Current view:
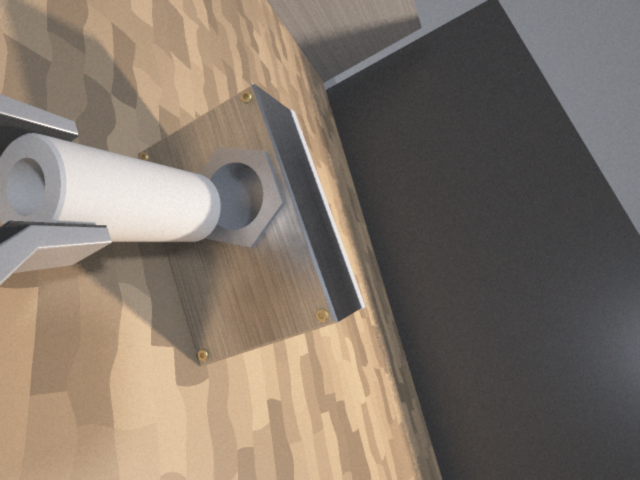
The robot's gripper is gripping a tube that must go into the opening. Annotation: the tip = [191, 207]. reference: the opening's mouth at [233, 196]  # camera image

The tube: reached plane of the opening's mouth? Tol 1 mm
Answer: No
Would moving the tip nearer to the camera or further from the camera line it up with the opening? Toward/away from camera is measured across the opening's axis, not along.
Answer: Nearer
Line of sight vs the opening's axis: 34 degrees
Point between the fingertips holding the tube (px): [72, 193]
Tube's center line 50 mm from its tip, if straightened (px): [102, 196]
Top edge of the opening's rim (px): [238, 162]
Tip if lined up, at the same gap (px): [222, 193]
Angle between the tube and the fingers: 0 degrees
